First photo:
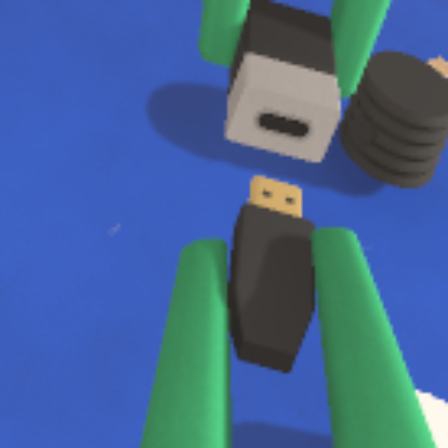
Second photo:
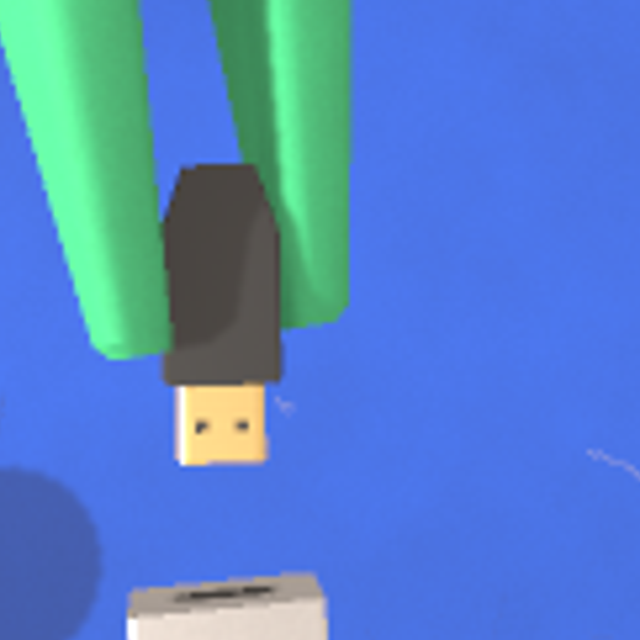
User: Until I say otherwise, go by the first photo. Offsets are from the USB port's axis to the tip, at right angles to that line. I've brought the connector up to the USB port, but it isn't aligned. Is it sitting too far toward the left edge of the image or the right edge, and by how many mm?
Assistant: The left edge, 1.4 mm
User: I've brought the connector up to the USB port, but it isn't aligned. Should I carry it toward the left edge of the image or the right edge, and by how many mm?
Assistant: The right edge, 1.4 mm
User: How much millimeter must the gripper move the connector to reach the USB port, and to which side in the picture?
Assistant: 1.4 mm to the right
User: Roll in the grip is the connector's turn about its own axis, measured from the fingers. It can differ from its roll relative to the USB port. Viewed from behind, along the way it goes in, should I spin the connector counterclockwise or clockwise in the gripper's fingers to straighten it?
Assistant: counterclockwise
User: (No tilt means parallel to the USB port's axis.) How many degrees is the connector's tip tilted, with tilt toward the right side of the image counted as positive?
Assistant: 4°
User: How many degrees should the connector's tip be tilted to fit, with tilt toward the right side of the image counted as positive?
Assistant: -4°
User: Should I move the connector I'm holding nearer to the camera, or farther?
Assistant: I should move it nearer.
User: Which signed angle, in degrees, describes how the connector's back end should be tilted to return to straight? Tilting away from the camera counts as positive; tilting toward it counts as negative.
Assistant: +2°
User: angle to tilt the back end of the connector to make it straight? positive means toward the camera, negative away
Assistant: -2°
